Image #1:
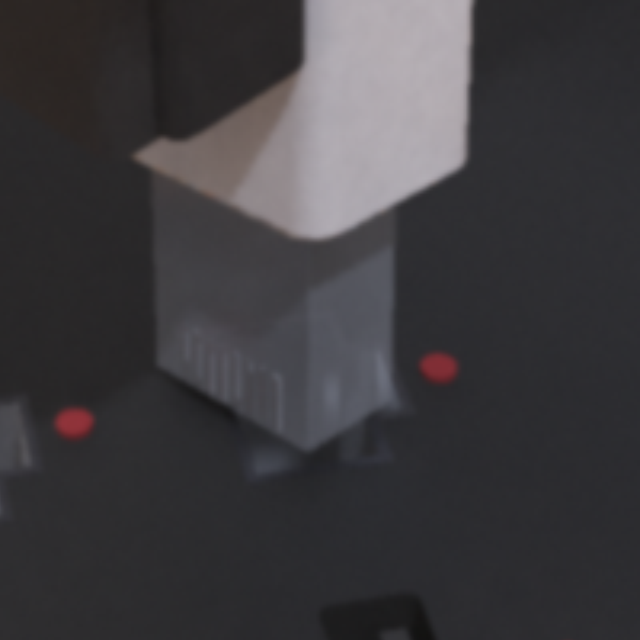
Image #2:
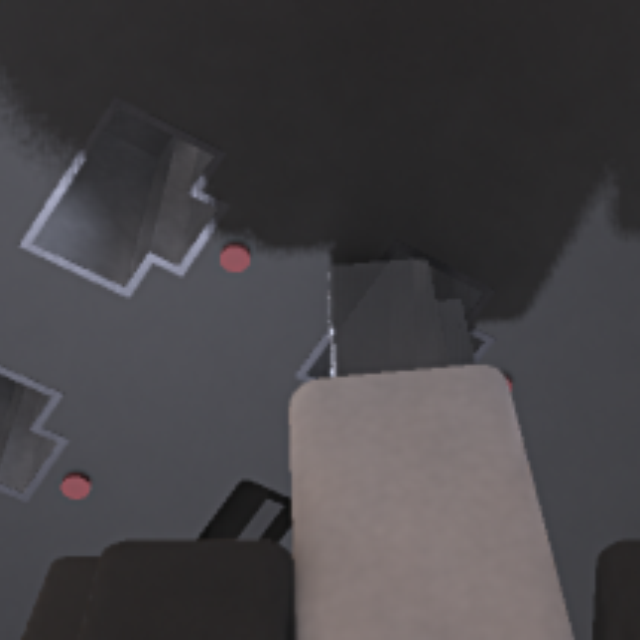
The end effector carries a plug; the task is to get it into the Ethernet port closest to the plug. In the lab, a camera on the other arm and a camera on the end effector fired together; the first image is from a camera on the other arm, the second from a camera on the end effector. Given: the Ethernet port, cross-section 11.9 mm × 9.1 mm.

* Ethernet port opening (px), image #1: [292, 393]
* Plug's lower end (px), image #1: [272, 386]
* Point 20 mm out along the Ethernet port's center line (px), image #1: [291, 96]
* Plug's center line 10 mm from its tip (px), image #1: [271, 231]
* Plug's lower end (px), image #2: [379, 335]
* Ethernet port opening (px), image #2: [394, 333]
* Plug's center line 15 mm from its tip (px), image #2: [400, 499]
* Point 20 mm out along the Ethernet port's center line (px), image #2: [397, 586]
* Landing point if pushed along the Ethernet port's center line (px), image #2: [379, 327]
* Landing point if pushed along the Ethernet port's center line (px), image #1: [272, 397]
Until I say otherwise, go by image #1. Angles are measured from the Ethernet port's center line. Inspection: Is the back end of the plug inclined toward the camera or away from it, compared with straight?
The back end is inclined 6° away from the camera.
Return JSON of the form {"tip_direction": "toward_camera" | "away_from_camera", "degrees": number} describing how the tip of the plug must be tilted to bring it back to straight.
{"tip_direction": "away_from_camera", "degrees": 6}
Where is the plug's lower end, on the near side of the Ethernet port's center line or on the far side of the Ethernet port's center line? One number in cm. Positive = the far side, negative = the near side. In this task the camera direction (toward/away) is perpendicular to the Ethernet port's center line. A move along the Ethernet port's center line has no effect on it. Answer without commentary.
0.0
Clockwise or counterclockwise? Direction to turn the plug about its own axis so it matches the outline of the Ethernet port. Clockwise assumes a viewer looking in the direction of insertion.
Clockwise
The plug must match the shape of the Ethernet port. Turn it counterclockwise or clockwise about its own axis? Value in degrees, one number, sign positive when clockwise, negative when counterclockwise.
33
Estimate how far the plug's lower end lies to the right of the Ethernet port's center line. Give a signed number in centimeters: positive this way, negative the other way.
-0.1
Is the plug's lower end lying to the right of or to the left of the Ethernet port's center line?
Left
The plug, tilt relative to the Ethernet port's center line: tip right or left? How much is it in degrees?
0 deg
